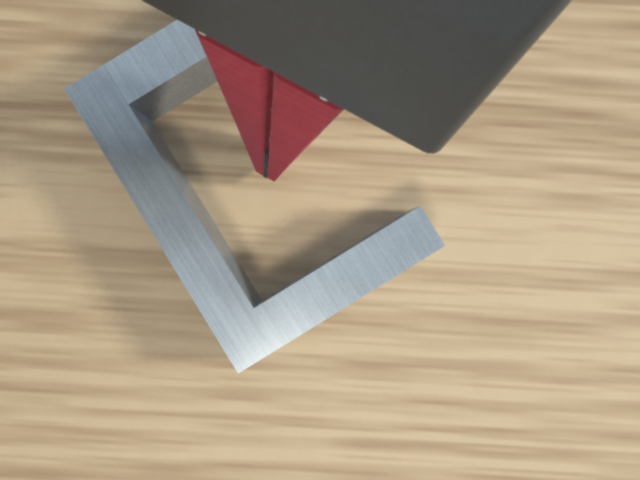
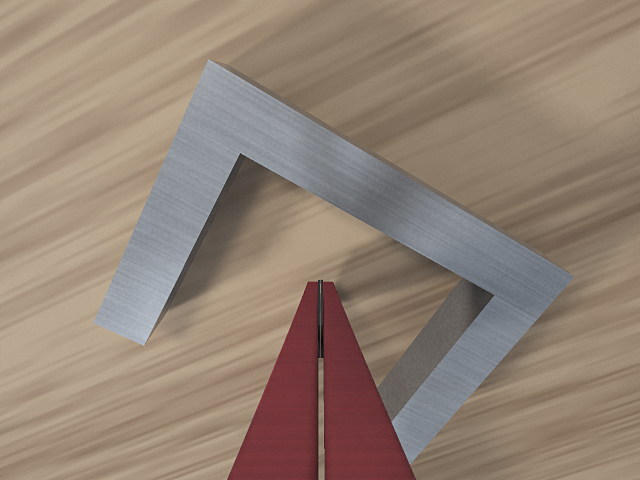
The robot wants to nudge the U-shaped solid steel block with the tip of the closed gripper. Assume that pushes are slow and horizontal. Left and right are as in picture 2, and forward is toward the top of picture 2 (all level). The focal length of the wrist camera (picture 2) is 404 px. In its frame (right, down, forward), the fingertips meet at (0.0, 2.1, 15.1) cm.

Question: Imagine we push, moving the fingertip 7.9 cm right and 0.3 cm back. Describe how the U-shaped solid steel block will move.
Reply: It slides, and turns counterclockwise by about 15° (seen from above).

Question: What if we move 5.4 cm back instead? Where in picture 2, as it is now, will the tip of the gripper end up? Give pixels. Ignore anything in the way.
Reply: (320, 411)
